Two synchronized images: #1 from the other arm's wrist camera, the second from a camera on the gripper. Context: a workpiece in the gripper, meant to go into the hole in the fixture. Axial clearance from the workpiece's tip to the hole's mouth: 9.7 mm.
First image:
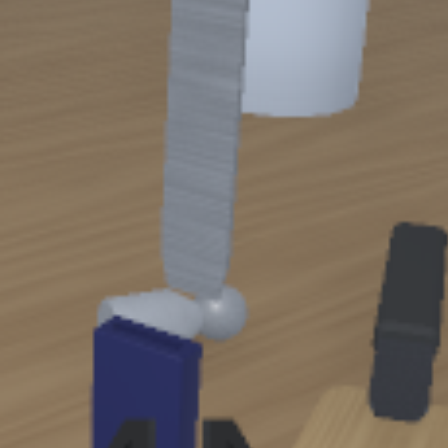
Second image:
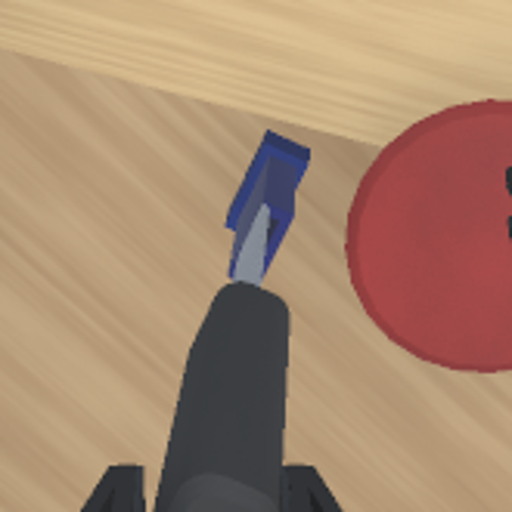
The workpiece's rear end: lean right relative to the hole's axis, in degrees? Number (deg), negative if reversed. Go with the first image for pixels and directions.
0
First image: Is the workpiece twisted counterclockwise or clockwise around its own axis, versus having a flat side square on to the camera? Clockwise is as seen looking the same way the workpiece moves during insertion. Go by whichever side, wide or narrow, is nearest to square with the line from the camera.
clockwise
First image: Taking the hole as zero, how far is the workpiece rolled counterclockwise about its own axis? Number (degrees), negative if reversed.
1
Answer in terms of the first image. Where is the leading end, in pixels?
[193, 293]
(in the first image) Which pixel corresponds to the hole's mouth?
[147, 336]
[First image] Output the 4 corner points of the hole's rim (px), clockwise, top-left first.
[110, 327], [118, 322], [185, 344], [177, 350]
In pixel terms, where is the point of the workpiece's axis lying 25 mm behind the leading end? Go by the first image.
[200, 170]
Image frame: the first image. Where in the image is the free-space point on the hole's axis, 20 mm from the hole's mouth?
[151, 242]
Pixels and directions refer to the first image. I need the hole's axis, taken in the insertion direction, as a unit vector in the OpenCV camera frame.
[-0.05, 0.90, 0.44]
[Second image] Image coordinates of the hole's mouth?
[260, 247]
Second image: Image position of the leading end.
[254, 225]
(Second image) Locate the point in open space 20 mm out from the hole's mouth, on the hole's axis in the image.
[256, 275]
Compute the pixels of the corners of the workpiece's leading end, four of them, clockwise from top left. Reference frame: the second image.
[262, 203], [266, 204], [245, 247], [242, 245]
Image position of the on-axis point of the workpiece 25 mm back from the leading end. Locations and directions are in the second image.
[249, 261]
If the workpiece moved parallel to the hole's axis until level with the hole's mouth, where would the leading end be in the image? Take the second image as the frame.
[256, 213]
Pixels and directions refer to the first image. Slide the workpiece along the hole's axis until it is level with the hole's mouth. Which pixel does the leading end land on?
[190, 337]
